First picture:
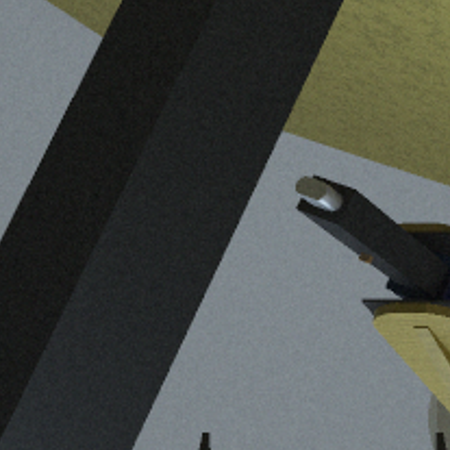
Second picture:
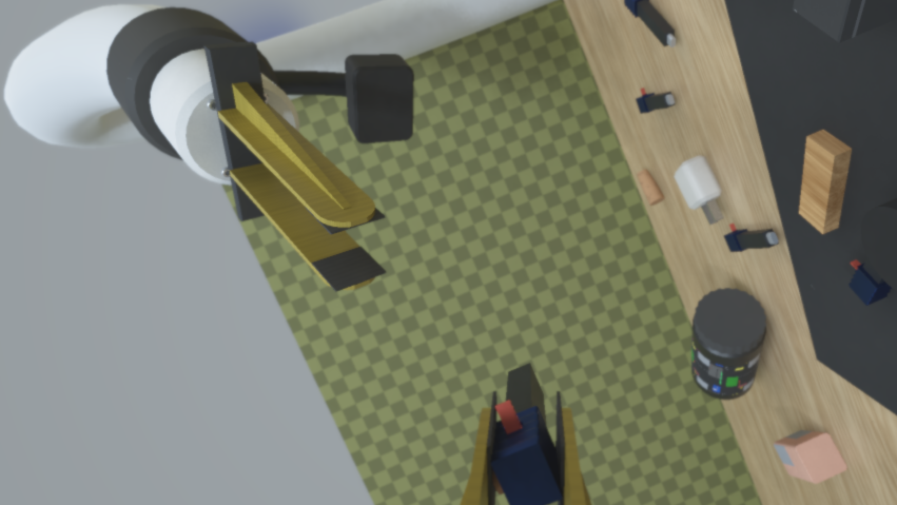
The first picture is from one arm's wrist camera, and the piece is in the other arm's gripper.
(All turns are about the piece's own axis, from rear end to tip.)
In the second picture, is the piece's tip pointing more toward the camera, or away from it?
Away

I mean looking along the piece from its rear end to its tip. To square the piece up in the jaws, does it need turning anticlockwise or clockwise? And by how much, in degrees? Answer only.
23° clockwise
